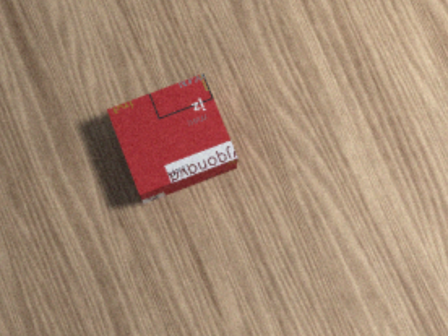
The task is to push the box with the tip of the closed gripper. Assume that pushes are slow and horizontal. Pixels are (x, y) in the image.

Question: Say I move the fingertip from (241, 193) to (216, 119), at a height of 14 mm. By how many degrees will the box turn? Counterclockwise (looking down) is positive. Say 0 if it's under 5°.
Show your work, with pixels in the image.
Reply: In the image, it goes mostly up.
The center of mass is at (173, 139).
The push's line passes right of the center of mass.
Pushing up, right of the center of mass, turns it counterclockwise.
Answer: 41
